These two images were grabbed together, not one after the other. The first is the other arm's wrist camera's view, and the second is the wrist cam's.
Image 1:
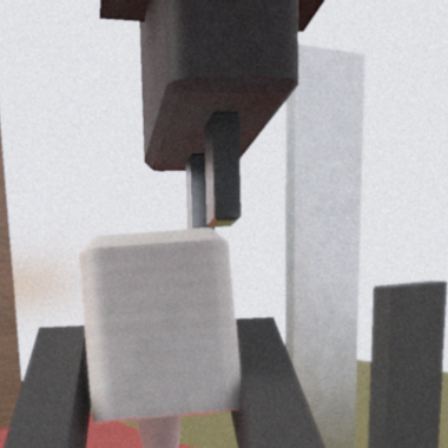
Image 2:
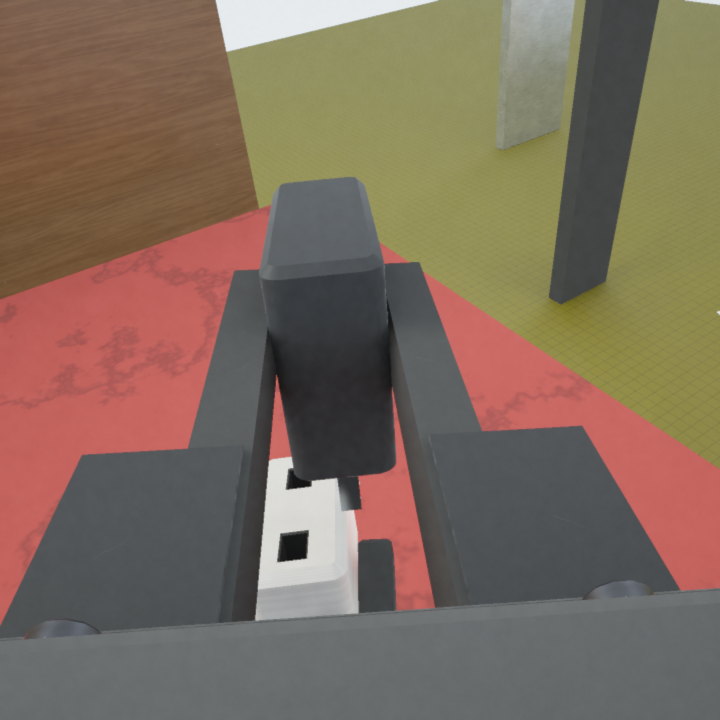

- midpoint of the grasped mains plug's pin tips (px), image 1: x=211, y=236
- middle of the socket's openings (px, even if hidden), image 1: x=144, y=261
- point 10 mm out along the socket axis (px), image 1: x=139, y=196
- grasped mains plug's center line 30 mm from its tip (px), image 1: x=206, y=43
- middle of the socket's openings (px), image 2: x=296, y=509
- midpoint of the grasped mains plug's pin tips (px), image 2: x=348, y=464
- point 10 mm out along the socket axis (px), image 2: x=288, y=469
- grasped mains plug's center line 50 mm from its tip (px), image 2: x=322, y=243
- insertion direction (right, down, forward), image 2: [0.13, 0.89, 0.43]
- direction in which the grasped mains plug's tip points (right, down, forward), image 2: [0.08, 0.85, 0.52]
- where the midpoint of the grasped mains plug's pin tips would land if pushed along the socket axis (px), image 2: x=351, y=482
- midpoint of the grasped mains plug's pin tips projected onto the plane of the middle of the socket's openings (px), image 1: x=214, y=265
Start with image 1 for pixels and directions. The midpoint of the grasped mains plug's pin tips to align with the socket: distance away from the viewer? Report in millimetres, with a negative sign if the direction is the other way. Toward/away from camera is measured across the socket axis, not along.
-8
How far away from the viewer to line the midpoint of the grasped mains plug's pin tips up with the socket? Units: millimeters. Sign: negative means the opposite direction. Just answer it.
-8
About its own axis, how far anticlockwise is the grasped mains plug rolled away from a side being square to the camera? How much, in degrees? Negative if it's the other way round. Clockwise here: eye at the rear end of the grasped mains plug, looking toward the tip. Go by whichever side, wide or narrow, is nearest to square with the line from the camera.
9.8
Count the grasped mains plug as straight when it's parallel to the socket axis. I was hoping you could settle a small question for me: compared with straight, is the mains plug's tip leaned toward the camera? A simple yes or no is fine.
No
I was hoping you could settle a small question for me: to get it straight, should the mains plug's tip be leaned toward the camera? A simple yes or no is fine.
Yes
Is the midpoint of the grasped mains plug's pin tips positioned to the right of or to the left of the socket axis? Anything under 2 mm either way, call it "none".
right
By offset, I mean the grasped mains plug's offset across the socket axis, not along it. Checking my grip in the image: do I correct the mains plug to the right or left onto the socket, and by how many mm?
Left, 11 mm
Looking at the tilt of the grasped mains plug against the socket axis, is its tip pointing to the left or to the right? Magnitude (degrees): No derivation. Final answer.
left, 3.3 degrees
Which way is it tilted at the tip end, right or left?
left
